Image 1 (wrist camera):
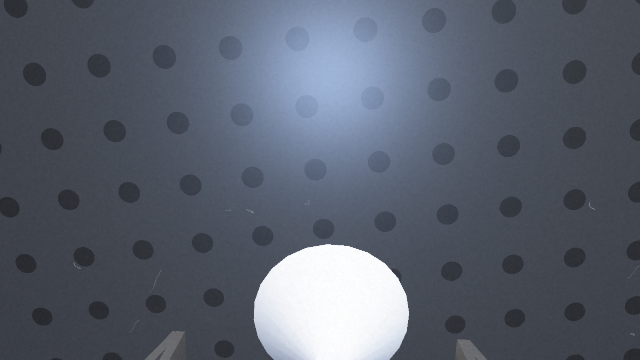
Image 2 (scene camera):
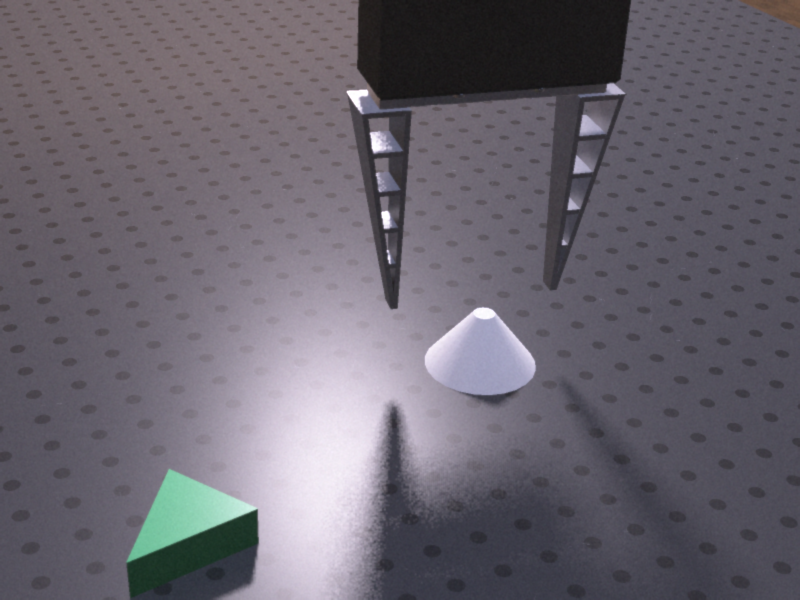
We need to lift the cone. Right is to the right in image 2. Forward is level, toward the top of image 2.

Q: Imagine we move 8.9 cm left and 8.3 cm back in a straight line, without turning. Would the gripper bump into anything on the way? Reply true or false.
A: false
